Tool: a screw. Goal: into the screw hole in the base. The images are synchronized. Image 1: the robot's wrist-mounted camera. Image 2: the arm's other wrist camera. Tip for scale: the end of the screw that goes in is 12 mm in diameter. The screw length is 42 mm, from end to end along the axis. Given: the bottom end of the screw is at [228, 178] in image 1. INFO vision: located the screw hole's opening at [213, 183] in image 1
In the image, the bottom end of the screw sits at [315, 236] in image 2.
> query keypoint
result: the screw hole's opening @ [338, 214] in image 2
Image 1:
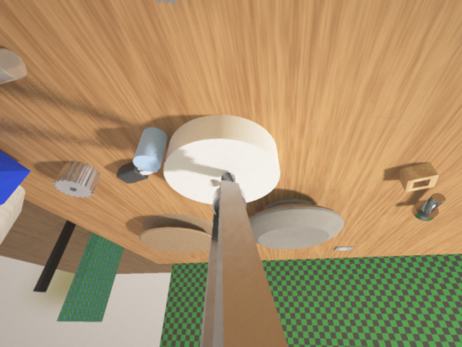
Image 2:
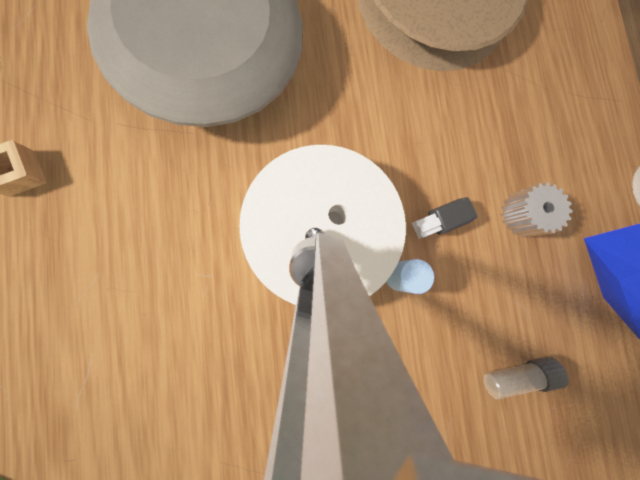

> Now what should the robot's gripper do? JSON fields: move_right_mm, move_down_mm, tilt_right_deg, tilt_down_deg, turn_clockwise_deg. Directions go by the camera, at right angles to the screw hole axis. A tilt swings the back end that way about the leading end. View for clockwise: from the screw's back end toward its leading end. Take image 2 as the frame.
{"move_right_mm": 14.4, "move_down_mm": -14.0, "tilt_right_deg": 5, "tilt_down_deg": -29, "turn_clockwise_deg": 0}
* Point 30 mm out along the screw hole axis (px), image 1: [211, 214]
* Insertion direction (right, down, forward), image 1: [0.01, -0.82, 0.57]
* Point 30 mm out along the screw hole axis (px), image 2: [347, 202]
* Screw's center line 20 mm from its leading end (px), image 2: [314, 250]
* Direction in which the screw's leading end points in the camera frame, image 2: [0.00, -0.37, 0.93]
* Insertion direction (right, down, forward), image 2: [-0.09, 0.12, 0.99]
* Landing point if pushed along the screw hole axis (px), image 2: [314, 237]
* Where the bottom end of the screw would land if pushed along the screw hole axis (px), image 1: [228, 173]

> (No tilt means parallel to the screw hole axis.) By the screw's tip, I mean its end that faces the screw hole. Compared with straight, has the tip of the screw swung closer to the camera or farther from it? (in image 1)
farther

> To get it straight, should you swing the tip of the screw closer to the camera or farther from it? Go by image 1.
closer
